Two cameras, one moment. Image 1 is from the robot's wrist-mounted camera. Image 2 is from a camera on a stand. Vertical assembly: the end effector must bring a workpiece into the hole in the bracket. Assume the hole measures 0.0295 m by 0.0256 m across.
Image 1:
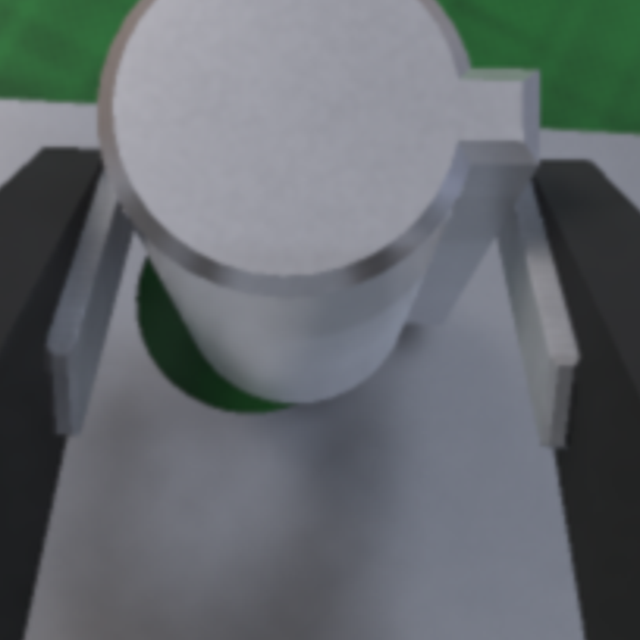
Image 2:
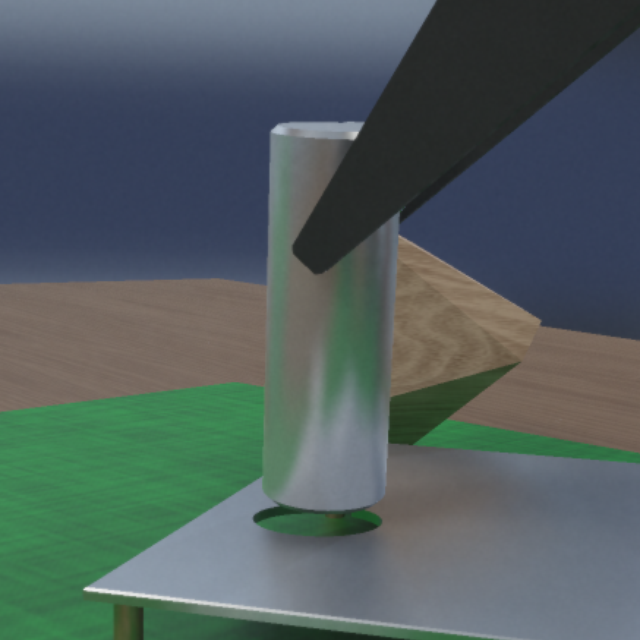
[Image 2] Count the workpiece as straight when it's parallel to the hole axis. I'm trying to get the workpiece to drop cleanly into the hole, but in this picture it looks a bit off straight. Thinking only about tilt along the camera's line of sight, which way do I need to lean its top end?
Away from the camera
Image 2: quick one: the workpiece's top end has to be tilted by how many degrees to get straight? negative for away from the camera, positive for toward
-6°
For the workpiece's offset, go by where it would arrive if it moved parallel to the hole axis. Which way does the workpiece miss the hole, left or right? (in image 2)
right
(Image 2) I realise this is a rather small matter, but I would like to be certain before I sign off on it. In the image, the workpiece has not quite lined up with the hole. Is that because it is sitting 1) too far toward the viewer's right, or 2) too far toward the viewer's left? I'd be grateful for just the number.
1
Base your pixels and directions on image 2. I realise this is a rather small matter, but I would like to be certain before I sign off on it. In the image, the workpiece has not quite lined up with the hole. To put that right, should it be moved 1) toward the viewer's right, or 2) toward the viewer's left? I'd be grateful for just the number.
2
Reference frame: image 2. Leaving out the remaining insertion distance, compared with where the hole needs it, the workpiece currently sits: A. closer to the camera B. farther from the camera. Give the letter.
B
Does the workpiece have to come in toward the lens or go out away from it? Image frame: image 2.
in
